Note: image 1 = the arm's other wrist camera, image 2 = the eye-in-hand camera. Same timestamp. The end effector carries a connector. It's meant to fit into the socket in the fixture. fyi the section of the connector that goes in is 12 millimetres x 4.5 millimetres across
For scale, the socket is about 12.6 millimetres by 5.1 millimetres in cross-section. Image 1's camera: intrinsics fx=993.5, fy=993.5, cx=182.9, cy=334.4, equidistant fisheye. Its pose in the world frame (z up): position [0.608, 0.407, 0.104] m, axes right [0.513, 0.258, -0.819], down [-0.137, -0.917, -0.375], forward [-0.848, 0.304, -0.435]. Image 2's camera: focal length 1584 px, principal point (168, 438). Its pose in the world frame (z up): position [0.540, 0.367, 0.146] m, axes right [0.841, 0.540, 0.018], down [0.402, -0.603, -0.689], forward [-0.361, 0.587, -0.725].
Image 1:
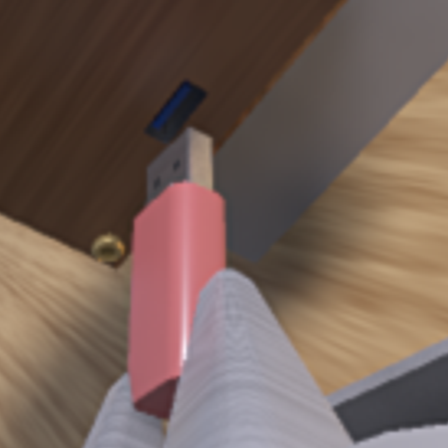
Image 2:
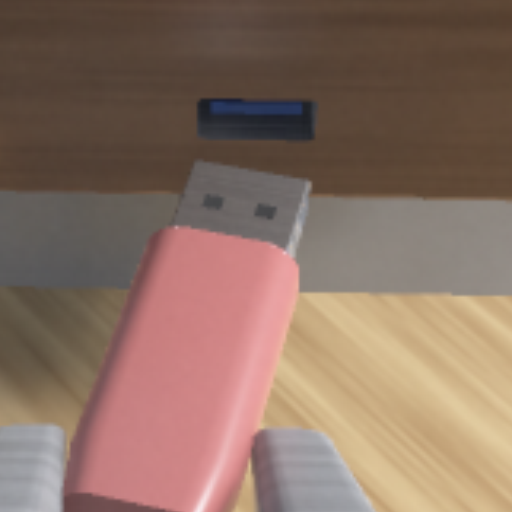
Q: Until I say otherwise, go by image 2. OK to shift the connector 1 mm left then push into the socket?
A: Not yet. That move goes the wrong way. Tilt the connector's rear end 15° right and 5° closer to the camera, pivoting on its tip. Move the connector 1 mm right. Then push it straight in.
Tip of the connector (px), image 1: (179, 151)
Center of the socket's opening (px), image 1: (175, 112)
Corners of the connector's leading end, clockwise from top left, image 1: (146, 166), (189, 126), (212, 137), (169, 176)
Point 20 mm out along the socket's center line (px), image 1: (182, 181)
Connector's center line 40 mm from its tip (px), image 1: (176, 372)
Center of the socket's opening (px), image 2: (256, 120)
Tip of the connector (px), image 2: (251, 185)
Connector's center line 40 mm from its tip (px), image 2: (147, 493)
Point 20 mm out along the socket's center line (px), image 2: (262, 240)
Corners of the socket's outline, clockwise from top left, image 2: (197, 98), (318, 100), (314, 141), (196, 138)
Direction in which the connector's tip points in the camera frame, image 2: [0.26, -0.76, 0.59]
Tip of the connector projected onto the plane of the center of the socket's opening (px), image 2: (248, 124)
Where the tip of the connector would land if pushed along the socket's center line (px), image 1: (175, 117)
